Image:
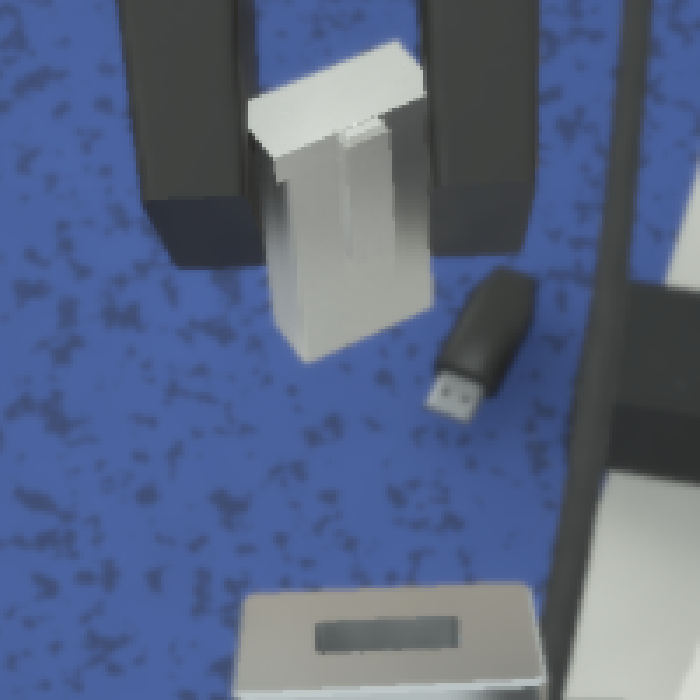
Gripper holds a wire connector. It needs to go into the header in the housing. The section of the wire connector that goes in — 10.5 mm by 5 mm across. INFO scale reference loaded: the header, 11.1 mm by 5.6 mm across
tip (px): [353, 315]
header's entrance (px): [387, 634]
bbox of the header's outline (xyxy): [314, 614, 462, 654]
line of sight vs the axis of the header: 64°
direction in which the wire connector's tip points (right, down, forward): [0.01, 0.55, 0.84]
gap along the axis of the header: 24.1 mm
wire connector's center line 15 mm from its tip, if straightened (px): [342, 101]
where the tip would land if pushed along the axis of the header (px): [370, 619]
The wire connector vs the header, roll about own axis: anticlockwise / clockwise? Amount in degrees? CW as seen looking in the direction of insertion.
anticlockwise, 28°
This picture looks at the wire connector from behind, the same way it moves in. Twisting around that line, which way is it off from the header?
Counterclockwise.
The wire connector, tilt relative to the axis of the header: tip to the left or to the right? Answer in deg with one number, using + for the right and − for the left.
1
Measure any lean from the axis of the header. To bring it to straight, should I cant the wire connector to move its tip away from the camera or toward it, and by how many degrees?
Tip toward the camera, 29°
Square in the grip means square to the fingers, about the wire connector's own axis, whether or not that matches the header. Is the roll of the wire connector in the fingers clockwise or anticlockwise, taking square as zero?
anticlockwise
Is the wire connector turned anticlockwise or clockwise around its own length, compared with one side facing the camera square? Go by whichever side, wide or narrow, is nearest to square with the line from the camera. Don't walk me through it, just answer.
anticlockwise
